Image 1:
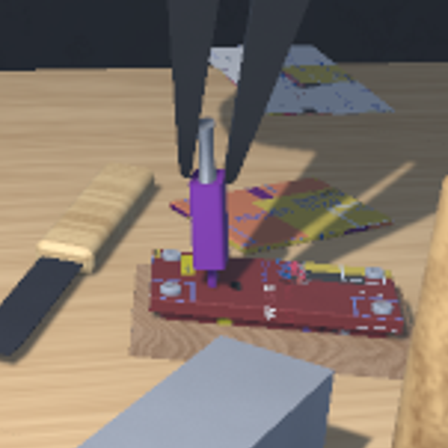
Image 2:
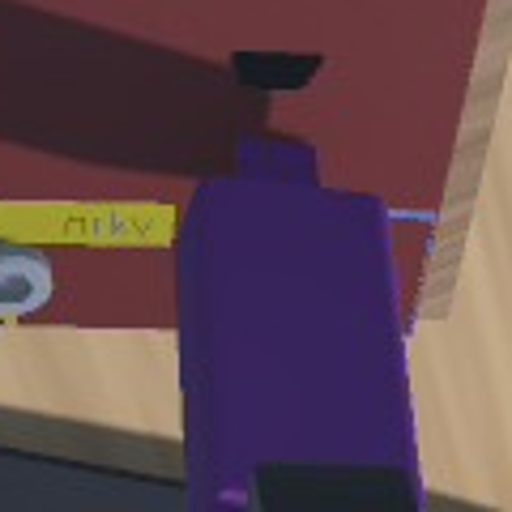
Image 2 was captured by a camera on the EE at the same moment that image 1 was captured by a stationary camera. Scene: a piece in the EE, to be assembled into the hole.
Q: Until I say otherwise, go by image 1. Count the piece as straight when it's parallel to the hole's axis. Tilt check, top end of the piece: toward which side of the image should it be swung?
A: Right
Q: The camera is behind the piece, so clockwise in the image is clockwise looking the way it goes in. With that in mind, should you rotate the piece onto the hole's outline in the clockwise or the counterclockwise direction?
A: Rotate it in the counterclockwise direction.
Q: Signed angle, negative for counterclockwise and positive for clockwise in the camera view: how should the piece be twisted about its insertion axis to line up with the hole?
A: -7°
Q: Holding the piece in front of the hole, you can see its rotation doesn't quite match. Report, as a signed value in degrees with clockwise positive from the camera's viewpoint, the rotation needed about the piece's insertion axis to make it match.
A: -7 degrees
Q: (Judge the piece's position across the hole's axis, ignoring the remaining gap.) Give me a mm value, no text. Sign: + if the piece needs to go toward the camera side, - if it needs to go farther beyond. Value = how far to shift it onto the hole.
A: -1.0
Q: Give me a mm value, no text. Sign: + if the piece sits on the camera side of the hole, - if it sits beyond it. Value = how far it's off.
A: 1.0
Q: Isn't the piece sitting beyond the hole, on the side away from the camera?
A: No
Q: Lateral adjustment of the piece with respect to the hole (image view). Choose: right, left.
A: Right
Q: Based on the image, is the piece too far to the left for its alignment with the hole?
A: Yes
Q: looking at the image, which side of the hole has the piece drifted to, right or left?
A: left
